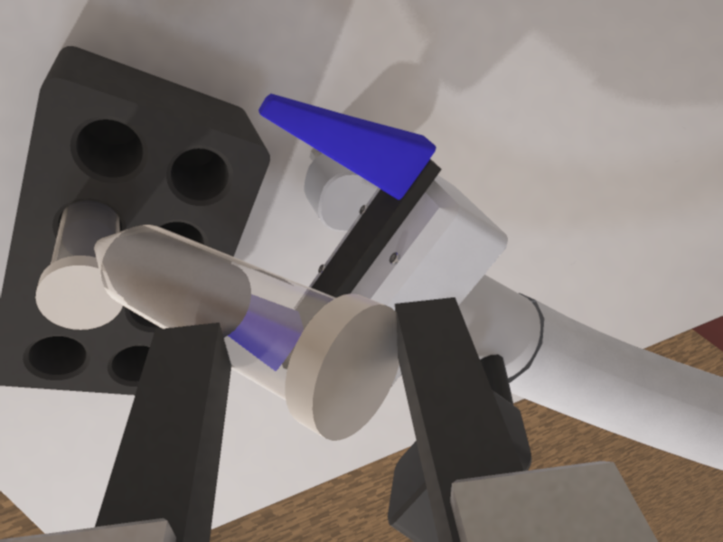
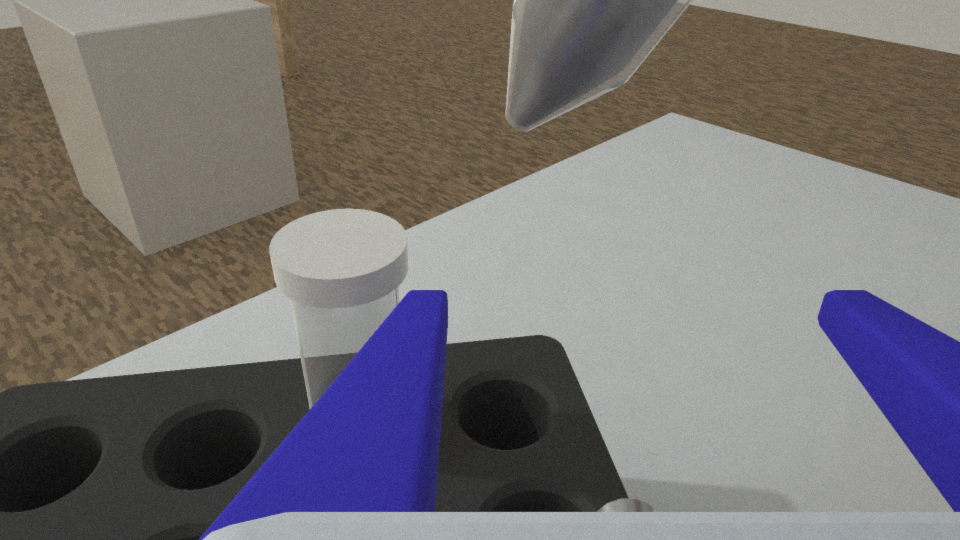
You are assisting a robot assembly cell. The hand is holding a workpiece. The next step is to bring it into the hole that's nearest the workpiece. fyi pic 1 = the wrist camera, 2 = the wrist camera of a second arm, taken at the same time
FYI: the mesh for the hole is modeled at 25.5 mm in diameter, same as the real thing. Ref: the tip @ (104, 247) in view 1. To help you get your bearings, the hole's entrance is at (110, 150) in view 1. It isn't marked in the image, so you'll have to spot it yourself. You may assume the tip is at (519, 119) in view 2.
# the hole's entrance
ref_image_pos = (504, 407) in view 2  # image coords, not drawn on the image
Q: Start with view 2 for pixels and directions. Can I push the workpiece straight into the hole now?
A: No. Swing the workpiece's tail end 24.0 degrees left and 22.0 degrees away from the camera, pivoting on its tip. Move the workpiece 1 mm right and 1 mm away from the camera. Then slide it straight in.
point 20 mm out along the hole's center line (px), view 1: (108, 168)
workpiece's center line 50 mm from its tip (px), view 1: (206, 296)
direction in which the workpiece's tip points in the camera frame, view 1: [-0.79, -0.28, 0.55]
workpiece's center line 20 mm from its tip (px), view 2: (571, 41)
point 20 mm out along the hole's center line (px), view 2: (507, 351)
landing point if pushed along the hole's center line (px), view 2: (501, 410)
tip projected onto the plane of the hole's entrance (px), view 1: (112, 153)

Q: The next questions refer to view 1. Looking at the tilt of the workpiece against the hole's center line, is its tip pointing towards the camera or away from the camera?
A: away

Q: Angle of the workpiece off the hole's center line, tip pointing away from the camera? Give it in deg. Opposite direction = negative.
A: 16.2
